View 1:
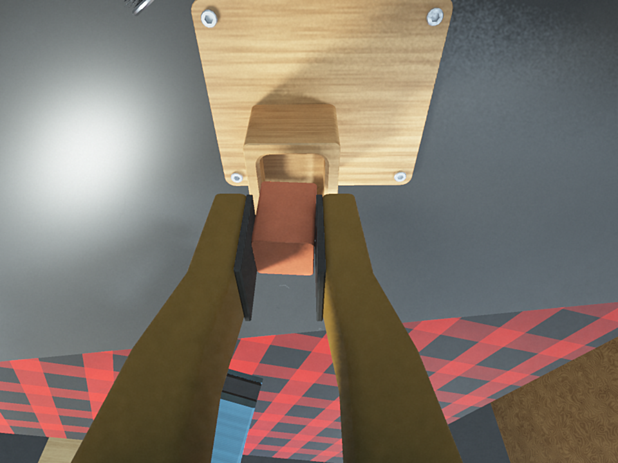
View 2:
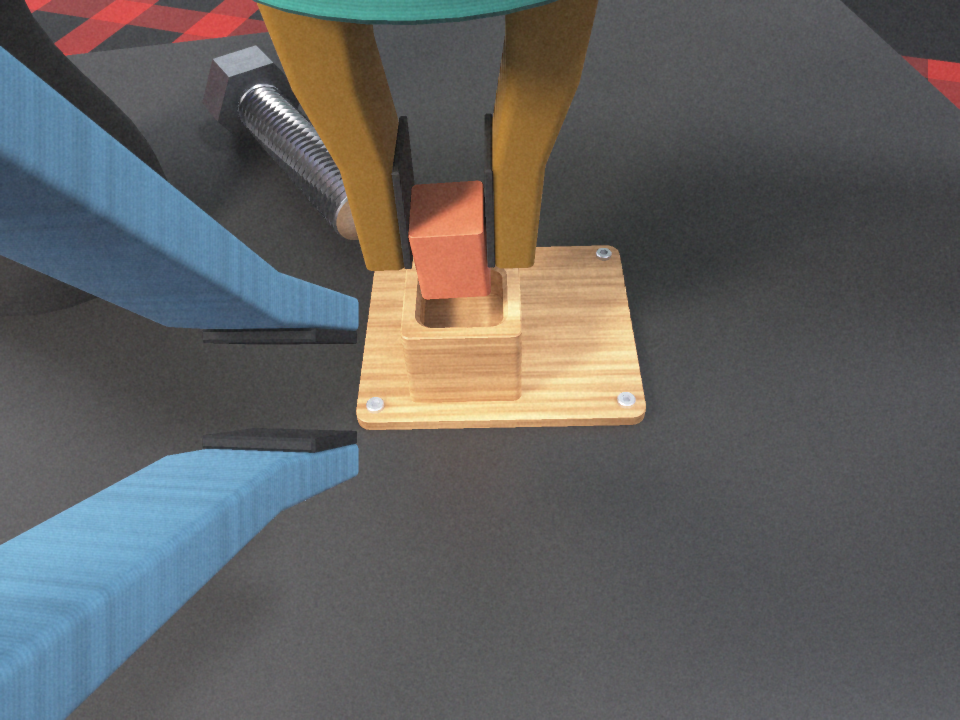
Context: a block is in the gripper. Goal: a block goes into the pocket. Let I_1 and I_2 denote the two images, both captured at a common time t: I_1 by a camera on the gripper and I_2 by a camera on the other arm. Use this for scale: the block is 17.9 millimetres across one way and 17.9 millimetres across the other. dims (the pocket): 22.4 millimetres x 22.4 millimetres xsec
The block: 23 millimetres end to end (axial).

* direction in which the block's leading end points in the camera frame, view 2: [0.09, 0.56, 0.82]
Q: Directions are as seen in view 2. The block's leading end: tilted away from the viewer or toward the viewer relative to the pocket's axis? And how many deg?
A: away, 7°
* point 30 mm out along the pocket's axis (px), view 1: (290, 246)
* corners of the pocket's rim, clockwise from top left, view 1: (258, 156), (325, 156), (323, 206), (264, 207)
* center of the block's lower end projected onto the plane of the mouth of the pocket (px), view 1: (290, 184)
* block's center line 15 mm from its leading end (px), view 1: (286, 236)
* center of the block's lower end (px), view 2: (456, 271)
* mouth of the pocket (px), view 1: (293, 183)
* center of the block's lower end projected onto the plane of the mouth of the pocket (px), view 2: (458, 295)
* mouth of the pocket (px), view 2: (461, 294)
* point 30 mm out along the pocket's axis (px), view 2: (455, 205)
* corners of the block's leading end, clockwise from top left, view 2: (424, 248), (490, 244), (491, 296), (422, 300)
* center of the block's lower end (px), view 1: (289, 200)
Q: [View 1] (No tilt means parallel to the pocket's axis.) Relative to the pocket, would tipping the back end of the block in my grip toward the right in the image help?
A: Yes
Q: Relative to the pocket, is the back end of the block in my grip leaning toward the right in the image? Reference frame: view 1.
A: No
